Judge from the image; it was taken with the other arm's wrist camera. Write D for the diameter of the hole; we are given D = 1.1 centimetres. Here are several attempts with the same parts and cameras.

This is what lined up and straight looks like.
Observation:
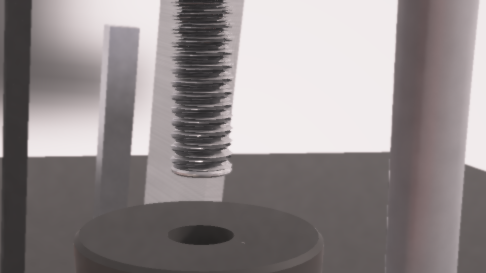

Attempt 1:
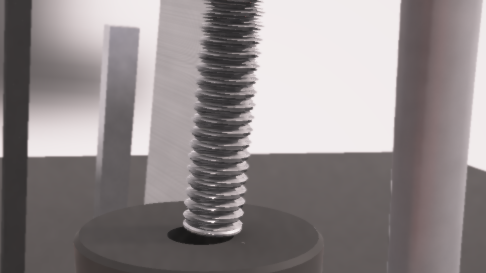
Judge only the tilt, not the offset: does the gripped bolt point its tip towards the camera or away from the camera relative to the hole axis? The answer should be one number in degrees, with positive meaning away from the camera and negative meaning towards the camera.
+2
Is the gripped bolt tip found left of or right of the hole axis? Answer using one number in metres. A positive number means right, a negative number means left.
+0.0018
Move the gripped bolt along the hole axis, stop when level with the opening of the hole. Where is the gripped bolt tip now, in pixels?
[211, 232]
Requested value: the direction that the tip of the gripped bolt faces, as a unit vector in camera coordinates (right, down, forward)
[-0.09, 0.93, 0.35]

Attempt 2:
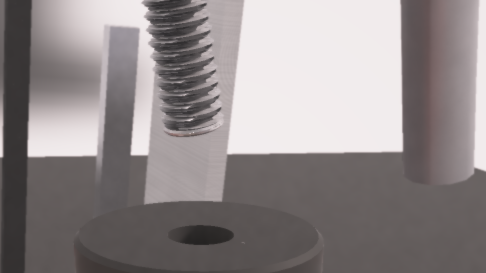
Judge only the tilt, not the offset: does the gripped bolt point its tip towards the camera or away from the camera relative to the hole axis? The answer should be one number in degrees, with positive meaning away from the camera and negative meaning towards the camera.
+8
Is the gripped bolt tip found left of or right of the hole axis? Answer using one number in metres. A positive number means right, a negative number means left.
-0.0012
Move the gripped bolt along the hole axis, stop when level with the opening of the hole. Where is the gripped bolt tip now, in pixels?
[193, 233]
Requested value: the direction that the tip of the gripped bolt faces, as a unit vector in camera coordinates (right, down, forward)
[0.14, 0.88, 0.45]

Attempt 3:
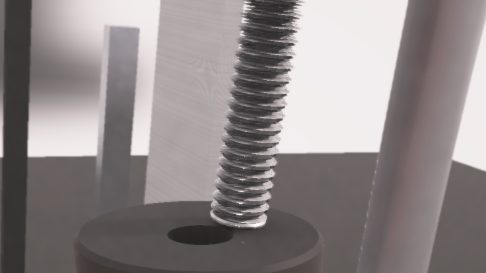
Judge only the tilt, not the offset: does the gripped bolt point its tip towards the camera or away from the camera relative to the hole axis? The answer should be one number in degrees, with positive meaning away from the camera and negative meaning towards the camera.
+3
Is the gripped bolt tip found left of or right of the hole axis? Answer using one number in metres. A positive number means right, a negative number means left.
+0.0061
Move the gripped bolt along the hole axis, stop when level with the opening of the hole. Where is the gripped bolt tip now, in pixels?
[237, 224]
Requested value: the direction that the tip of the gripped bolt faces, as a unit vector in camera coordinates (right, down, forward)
[-0.13, 0.92, 0.37]

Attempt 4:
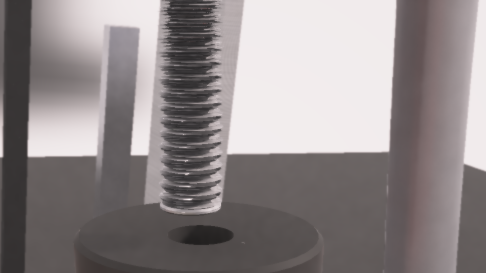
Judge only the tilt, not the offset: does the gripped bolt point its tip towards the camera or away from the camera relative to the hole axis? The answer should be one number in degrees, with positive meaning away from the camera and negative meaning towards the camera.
0
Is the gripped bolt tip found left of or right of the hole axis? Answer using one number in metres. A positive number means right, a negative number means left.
-0.0016
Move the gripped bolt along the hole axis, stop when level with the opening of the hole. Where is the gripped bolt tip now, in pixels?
[190, 240]
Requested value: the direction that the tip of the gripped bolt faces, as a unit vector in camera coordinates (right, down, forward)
[-0.01, 0.95, 0.32]

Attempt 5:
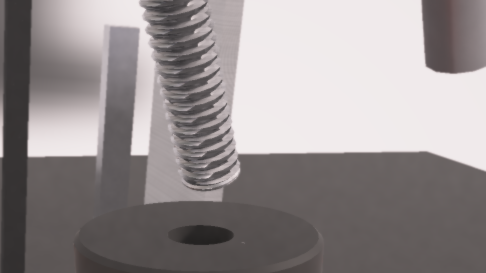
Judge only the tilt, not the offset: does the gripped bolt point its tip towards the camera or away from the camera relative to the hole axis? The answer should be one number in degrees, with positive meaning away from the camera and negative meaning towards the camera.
+19
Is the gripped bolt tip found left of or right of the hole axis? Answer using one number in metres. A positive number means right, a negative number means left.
+0.0016
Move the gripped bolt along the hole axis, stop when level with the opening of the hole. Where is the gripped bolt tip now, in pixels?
[210, 232]
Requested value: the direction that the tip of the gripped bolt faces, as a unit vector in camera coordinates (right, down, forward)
[0.18, 0.78, 0.59]

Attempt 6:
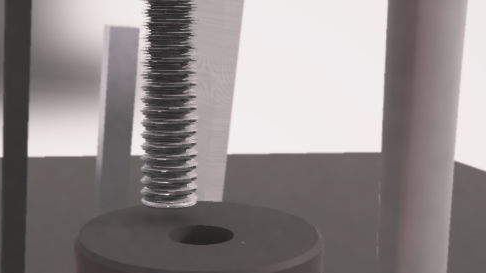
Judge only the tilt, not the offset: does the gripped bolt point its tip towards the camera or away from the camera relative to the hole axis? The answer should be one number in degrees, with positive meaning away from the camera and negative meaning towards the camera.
-2
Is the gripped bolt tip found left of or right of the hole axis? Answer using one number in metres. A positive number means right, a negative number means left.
-0.0053
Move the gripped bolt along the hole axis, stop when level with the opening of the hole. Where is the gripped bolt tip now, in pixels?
[169, 218]
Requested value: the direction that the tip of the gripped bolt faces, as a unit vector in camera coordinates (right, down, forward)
[-0.01, 0.96, 0.29]

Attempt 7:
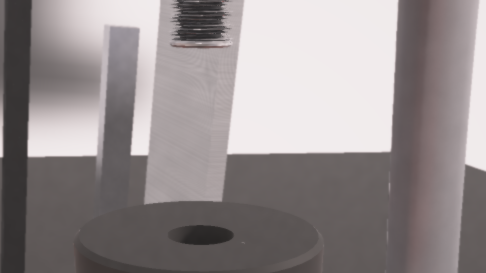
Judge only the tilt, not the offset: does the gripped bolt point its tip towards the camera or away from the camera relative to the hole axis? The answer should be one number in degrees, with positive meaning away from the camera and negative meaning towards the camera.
0
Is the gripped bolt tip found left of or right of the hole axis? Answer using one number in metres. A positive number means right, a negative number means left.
-0.0002
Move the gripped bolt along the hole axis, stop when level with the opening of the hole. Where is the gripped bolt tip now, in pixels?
[199, 234]
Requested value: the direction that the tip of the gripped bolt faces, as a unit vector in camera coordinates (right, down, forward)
[-0.01, 0.95, 0.31]
